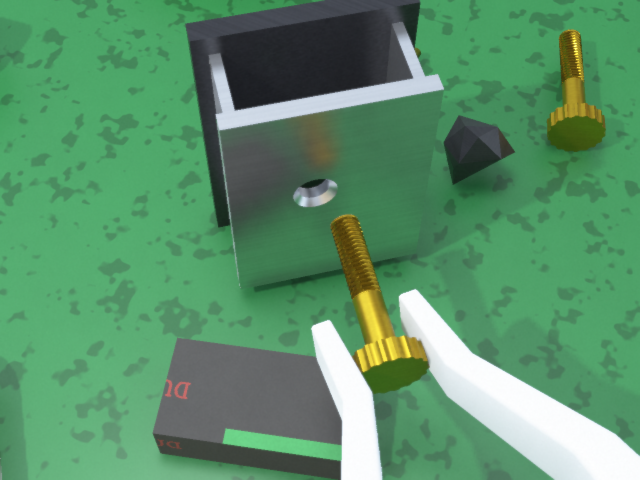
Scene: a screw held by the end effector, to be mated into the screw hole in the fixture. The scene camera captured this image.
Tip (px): [344, 222]
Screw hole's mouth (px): [315, 193]
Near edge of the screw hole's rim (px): [312, 184]
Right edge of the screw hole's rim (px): [331, 188]
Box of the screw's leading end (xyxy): [330, 213, 358, 230]
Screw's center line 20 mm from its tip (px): [363, 285]
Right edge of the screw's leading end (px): [357, 218]
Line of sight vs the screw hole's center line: 55 degrees
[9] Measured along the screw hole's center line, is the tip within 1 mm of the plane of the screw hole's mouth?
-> No
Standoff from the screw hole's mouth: 10.5 mm
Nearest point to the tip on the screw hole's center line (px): [325, 224]
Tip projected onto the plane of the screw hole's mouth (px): [334, 191]
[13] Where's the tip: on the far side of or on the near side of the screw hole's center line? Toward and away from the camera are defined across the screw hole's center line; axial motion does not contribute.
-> Far side
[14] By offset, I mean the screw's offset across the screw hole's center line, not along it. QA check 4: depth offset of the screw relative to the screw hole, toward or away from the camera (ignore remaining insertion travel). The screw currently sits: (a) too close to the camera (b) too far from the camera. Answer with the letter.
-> b
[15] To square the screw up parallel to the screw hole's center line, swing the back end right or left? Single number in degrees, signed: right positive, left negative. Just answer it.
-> 0
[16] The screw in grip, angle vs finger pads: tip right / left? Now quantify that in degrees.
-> Right, 8 degrees
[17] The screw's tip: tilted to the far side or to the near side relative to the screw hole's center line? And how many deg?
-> 0 degrees
